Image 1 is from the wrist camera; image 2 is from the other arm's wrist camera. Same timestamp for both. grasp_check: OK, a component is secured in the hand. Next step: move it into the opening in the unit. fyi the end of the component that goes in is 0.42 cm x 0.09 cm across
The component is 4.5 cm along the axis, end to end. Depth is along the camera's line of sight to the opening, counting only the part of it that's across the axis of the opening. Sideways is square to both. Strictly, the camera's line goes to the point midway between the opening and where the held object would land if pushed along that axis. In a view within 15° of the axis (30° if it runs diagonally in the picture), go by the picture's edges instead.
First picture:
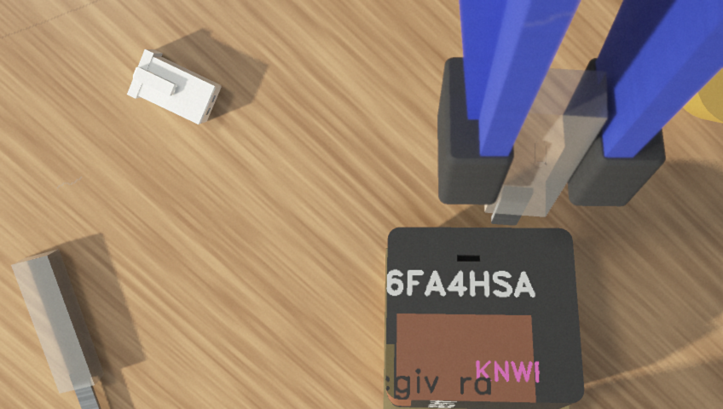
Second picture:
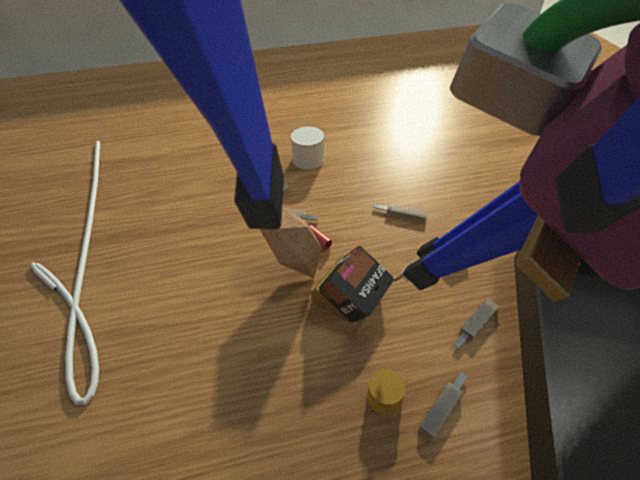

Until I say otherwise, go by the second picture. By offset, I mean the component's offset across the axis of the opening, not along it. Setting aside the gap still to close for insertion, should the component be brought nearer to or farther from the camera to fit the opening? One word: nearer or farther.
farther
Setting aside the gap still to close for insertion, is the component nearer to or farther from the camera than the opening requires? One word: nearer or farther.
nearer
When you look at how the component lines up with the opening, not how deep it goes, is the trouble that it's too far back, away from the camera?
No
